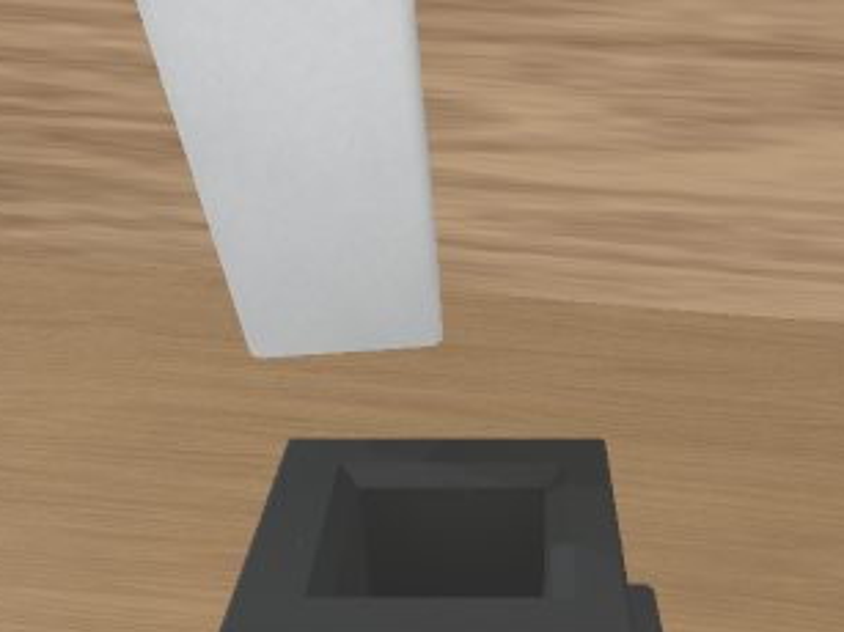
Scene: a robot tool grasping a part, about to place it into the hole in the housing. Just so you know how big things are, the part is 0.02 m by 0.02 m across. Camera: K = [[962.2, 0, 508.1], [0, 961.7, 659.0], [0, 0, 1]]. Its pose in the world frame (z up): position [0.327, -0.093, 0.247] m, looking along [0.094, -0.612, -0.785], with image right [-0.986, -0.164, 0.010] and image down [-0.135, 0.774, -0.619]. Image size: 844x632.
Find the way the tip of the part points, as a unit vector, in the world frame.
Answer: [0.00, -0.16, -0.99]
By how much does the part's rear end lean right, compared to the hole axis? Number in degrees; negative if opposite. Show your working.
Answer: Tip at (346, 286)
20 mm back along its center line: (310, 101)
If it were straight, that would be at (323, 71)
The difference has a component of 12.7 px left
At about 10.99 px/mm, that's 12.7 / 10.99 = 1.2 mm
Its rear end leans asin(1.2 / 20) = 3° that way, so its tip points right
Final answer: -3
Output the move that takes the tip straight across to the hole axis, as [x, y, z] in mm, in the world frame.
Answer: [-15.0, 21.2, 4.7]
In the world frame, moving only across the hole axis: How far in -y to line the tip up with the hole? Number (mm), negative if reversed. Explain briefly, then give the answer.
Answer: Move right ≈ 8.3 mm, along [-0.96, -0.28, -0.01]
Move away from the camera ≈ -25.0 mm, along [0.28, -0.94, -0.19]
y: 8.3 × -0.28 + -25.0 × -0.94 = 21.2 mm
Final answer: -21.2
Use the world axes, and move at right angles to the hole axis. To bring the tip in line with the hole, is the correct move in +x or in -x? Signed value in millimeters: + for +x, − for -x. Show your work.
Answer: Move right ≈ 8.3 mm, along [-0.96, -0.28, -0.01]
Move away from the camera ≈ -25.0 mm, along [0.28, -0.94, -0.19]
x: 8.3 × -0.96 + -25.0 × 0.28 = -15.0 mm
Final answer: -15.0
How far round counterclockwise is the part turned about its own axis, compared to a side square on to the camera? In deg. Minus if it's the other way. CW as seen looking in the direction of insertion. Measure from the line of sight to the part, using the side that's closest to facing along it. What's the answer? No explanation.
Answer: -7
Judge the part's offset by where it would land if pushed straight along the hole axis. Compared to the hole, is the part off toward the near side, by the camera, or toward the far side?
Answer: Toward the far side, 25.0 mm.
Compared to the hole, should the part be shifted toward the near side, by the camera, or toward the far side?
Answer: Toward the near side, 25.0 mm.
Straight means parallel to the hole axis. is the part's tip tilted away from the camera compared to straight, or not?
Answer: yes
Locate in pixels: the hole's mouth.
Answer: (446, 523)
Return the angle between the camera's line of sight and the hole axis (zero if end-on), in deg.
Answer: 57
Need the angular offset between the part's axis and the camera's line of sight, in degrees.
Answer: 51
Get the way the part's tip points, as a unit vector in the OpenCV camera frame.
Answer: [0.01, 0.49, 0.87]
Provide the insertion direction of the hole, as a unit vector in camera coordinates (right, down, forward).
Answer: [0.00, 0.76, 0.65]
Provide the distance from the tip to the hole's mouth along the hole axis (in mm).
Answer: 14.9
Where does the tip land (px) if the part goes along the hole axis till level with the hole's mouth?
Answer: (360, 413)
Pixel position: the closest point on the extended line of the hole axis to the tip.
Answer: (439, 381)
